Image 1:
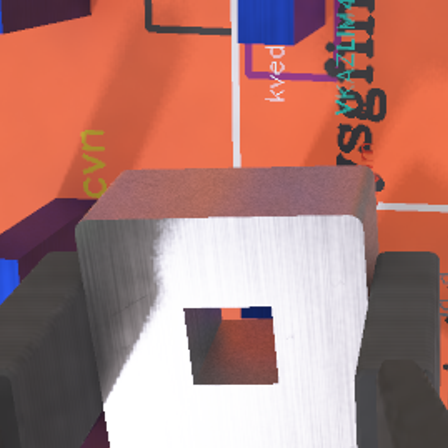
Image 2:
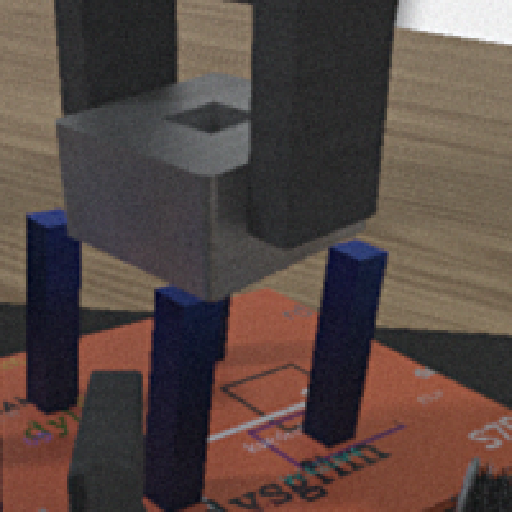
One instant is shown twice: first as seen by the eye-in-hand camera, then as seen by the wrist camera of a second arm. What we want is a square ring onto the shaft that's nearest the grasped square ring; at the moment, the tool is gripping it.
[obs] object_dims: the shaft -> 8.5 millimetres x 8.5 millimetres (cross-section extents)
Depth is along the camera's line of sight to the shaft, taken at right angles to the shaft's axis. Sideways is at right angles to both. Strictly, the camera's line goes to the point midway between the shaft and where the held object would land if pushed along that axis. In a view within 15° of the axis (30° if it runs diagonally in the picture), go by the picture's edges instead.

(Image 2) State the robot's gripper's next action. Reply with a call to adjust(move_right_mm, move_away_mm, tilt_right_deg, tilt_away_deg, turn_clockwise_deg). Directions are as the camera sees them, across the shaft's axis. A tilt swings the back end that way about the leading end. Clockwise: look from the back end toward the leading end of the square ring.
adjust(-3.7, -3.1, 6, 5, 4)

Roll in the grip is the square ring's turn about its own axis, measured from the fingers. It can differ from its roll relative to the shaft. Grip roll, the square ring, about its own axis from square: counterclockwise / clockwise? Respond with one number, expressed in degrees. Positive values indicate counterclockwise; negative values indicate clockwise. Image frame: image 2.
+1

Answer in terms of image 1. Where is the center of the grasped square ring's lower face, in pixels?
(257, 284)

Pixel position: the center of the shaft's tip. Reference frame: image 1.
(267, 294)

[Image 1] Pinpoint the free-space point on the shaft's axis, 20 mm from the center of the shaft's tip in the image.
(245, 336)

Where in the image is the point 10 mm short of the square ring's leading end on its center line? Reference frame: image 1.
(245, 313)

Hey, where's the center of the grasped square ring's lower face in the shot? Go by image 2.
(215, 231)

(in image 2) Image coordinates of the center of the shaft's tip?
(188, 292)

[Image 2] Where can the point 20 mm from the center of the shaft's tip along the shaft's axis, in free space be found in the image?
(197, 179)

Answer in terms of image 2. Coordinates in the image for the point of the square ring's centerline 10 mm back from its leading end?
(213, 176)

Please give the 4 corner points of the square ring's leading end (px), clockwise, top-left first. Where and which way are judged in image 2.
(63, 234), (218, 175), (370, 229), (211, 305)

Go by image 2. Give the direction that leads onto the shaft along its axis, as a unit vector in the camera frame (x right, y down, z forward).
[-0.07, 0.88, 0.47]

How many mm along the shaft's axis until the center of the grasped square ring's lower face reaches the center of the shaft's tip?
10.3 mm

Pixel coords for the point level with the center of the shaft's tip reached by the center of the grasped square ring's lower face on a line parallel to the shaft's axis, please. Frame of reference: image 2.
(210, 287)

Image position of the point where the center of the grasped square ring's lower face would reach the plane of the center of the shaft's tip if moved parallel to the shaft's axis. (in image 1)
(267, 265)

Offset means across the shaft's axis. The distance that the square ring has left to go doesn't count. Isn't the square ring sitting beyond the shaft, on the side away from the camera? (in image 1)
No
